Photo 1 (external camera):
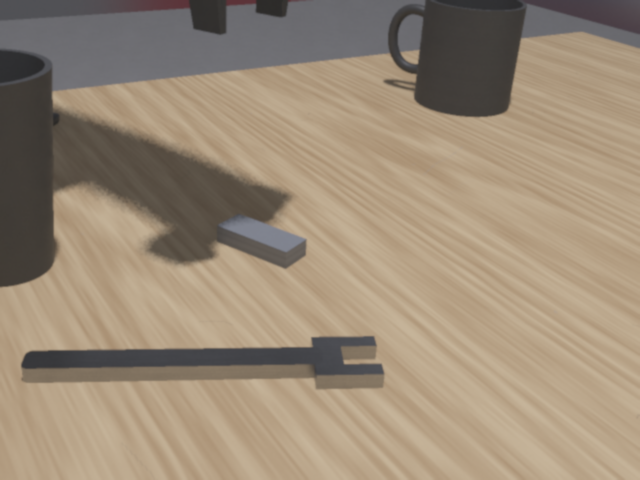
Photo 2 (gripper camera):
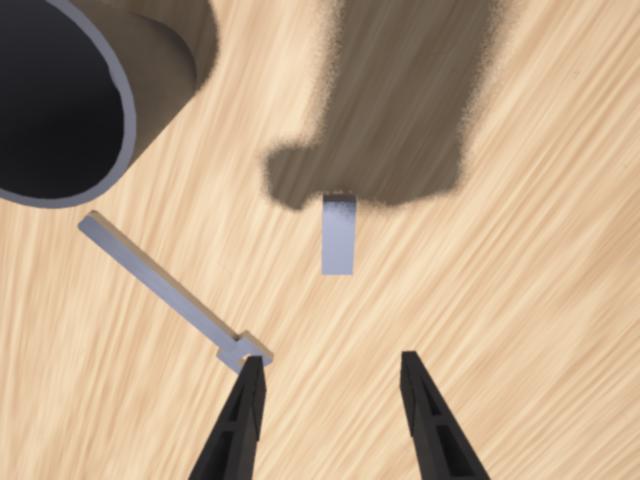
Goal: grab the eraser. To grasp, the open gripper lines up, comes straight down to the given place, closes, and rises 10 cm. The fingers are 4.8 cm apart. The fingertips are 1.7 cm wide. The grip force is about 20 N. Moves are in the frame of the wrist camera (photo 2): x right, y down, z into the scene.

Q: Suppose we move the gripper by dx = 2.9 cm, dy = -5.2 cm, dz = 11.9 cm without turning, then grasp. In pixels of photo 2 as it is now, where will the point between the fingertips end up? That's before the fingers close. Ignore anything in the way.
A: (372, 231)

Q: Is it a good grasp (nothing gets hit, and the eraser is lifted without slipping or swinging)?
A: No

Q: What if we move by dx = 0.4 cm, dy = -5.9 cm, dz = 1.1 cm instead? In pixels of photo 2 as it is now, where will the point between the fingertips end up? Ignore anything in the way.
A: (340, 208)

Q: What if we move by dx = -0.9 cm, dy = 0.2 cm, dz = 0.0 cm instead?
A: (307, 376)

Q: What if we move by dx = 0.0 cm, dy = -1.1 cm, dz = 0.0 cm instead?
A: (332, 340)

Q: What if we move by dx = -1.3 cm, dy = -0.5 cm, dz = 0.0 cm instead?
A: (294, 358)
